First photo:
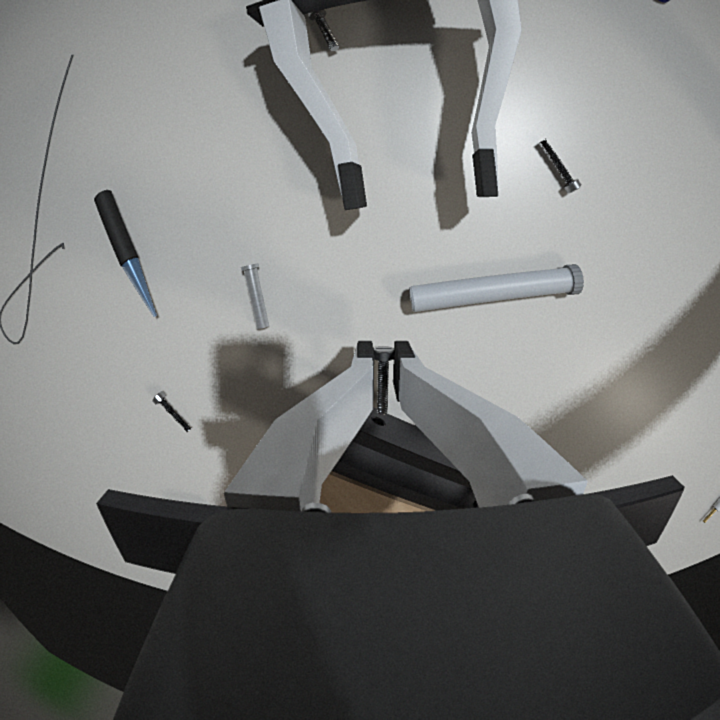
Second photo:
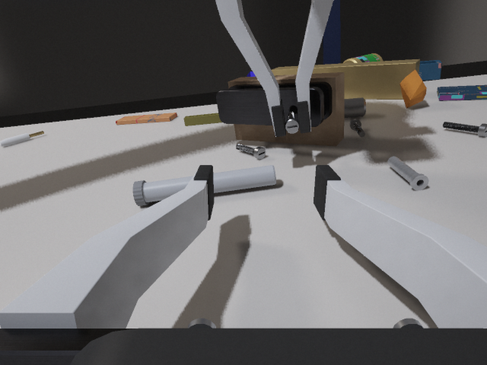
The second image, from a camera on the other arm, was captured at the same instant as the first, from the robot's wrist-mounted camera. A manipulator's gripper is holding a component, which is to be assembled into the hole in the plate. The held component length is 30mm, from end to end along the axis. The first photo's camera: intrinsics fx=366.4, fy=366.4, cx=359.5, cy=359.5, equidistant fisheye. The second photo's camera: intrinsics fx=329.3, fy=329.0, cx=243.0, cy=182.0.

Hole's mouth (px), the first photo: [378, 421]
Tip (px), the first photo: [382, 412]
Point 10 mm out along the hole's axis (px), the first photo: [388, 403]
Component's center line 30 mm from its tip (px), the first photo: [383, 348]
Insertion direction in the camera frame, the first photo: [-0.41, 0.85, 0.31]
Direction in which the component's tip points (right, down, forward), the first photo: [0.00, 0.95, 0.32]
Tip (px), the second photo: [291, 115]
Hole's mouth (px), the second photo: [293, 110]
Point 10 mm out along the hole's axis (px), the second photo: [287, 114]
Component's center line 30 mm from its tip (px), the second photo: [292, 126]
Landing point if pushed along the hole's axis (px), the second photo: [293, 113]
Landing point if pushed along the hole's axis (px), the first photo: [378, 418]
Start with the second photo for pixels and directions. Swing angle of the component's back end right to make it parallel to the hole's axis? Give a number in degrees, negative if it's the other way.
-24
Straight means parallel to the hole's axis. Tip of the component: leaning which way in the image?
Left
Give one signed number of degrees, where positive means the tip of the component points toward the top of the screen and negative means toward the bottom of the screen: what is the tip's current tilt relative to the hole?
-4
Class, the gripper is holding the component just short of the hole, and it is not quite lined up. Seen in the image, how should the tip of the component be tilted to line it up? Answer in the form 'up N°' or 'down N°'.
up 4°
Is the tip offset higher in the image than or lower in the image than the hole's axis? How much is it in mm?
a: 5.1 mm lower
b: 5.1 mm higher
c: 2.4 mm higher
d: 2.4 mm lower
d
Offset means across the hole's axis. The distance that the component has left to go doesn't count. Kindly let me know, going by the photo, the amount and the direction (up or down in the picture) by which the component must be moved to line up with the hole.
Up, 2.4 mm
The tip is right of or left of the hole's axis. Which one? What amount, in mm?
Right, 0.3 mm
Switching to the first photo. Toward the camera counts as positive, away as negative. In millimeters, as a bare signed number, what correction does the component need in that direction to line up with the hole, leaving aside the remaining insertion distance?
2.4
